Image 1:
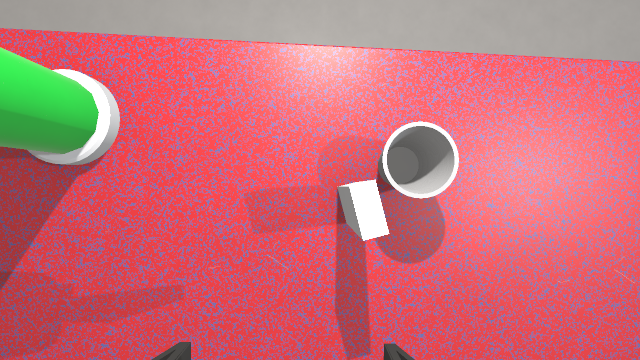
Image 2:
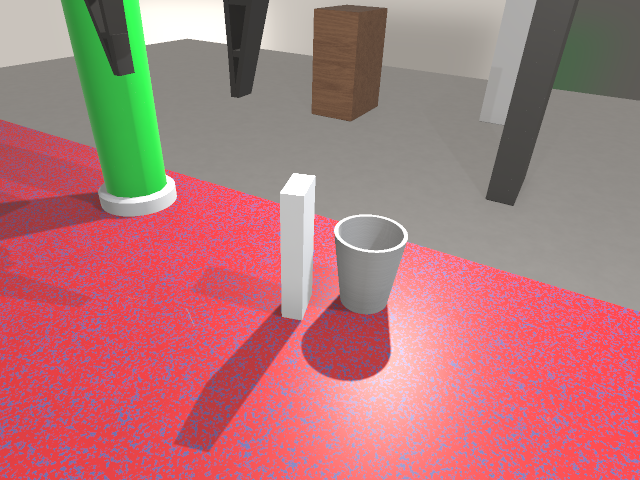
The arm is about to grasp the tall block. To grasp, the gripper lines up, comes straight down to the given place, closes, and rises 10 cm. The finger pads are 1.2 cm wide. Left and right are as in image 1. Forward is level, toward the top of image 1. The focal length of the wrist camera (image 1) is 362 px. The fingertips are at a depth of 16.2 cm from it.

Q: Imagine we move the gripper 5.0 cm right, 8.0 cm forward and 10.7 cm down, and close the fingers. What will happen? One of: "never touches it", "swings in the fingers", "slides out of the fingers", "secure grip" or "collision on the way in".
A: secure grip
